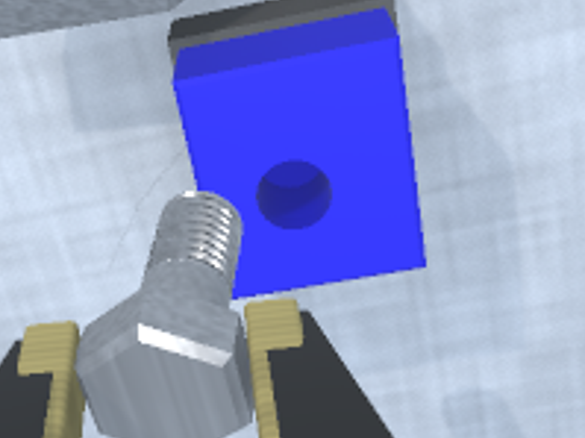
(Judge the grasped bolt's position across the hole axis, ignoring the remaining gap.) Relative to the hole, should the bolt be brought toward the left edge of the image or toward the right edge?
It should be brought toward the right edge.

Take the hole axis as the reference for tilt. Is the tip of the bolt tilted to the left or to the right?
The tip is tilted to the right.

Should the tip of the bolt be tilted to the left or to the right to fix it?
The tip should be tilted to the left.

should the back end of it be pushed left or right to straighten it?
right

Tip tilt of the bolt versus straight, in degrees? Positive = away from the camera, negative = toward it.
-10°

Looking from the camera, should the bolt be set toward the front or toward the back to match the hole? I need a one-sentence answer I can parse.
It should be set toward the back.

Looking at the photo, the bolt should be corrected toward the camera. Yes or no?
No

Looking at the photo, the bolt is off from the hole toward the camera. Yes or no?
Yes
